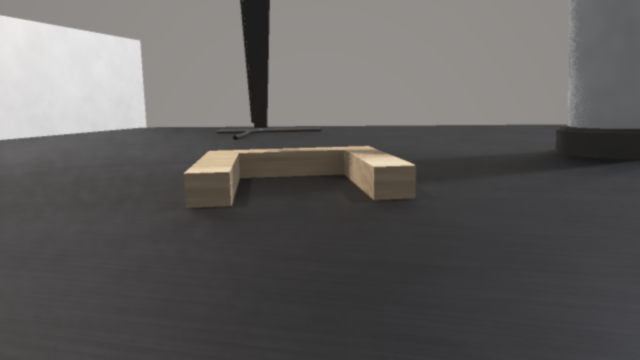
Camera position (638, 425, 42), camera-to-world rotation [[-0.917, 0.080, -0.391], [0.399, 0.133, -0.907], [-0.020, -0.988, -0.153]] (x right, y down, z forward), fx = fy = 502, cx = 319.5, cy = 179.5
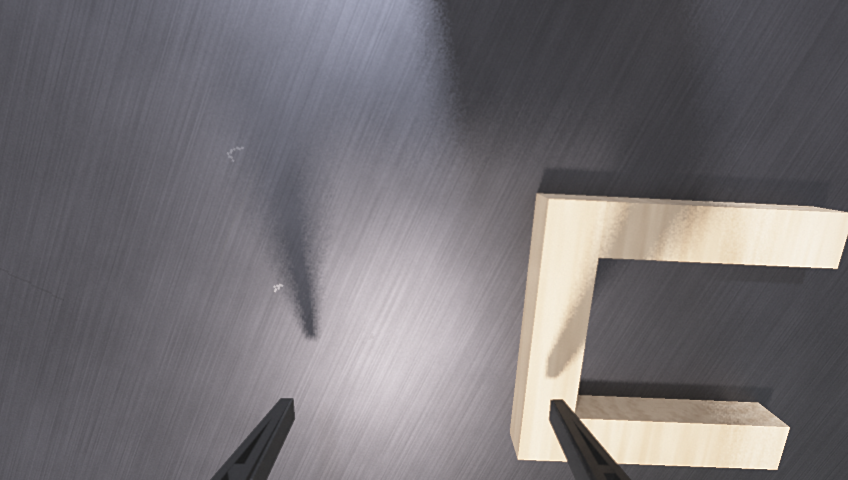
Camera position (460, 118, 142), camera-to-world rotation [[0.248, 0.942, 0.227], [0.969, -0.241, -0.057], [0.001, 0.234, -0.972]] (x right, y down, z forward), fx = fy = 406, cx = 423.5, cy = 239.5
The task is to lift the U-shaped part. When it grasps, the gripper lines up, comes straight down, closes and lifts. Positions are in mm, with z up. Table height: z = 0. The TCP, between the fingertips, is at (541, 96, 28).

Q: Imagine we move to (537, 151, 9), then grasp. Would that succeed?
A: Yes.

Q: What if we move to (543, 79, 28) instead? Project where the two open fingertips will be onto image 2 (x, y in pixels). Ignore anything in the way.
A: (244, 425) and (496, 426)
